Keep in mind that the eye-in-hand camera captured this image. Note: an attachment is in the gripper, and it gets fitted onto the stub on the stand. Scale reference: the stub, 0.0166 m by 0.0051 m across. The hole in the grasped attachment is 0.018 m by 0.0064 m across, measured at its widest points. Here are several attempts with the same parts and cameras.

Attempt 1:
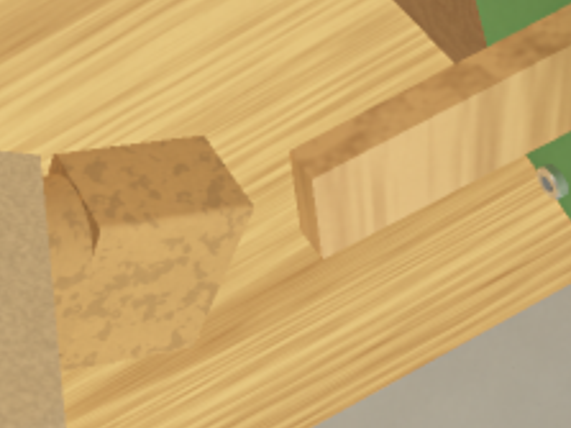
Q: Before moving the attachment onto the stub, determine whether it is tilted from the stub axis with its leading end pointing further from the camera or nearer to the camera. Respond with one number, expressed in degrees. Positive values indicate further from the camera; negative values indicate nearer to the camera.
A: 23

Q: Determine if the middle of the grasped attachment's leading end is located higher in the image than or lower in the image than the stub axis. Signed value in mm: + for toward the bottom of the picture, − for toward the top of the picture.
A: -2.0
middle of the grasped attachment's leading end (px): (198, 244)

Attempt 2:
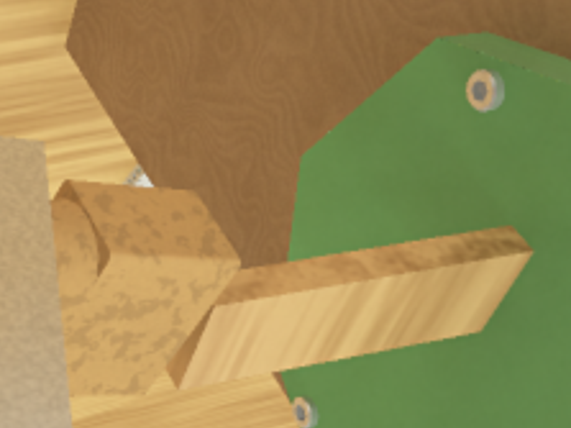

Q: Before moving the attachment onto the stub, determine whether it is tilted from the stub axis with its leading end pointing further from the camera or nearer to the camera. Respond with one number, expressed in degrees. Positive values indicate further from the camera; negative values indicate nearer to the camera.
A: 13

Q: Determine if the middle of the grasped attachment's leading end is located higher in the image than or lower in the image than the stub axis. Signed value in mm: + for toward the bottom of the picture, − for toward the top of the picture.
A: -5.3
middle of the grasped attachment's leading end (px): (168, 295)

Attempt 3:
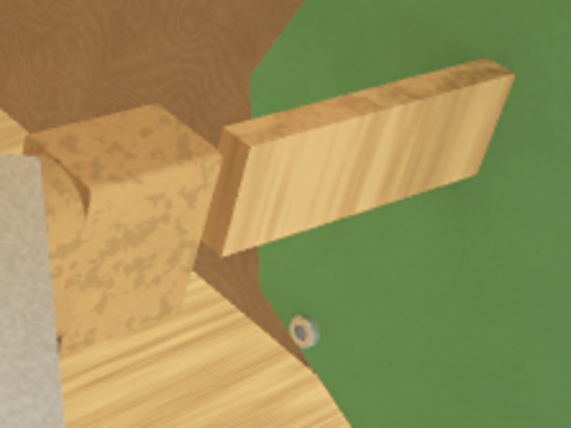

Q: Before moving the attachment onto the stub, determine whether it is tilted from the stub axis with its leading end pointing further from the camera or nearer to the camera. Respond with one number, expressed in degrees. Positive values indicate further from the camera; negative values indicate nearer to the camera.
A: 0

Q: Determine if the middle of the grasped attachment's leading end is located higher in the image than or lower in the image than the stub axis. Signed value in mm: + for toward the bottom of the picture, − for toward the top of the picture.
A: 0.2
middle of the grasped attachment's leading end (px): (168, 210)

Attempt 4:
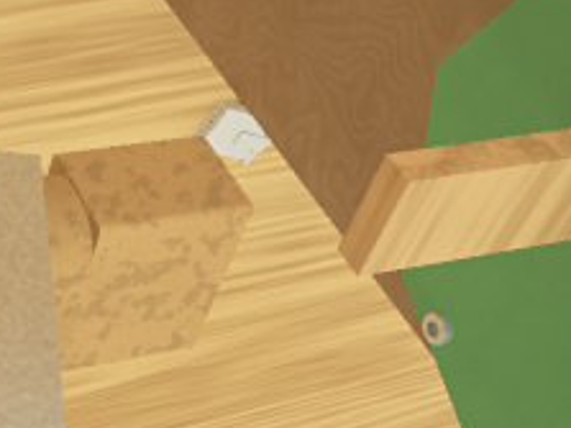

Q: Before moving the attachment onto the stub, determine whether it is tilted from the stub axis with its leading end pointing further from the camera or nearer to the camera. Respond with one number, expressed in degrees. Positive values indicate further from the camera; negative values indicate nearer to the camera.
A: 0

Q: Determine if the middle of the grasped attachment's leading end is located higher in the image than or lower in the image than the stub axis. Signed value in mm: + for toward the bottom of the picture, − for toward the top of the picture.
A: 0.0
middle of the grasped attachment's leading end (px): (198, 244)

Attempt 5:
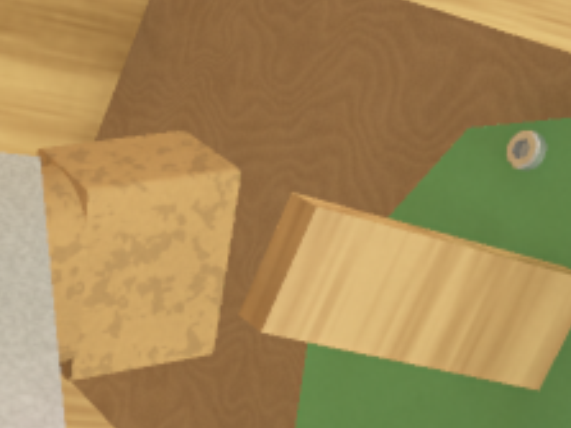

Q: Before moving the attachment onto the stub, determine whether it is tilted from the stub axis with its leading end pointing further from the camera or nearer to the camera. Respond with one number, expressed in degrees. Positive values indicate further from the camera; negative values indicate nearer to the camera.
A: -4

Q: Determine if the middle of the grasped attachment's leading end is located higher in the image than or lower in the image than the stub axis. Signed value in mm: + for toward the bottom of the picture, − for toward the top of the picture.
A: -0.1
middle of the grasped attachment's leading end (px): (198, 242)
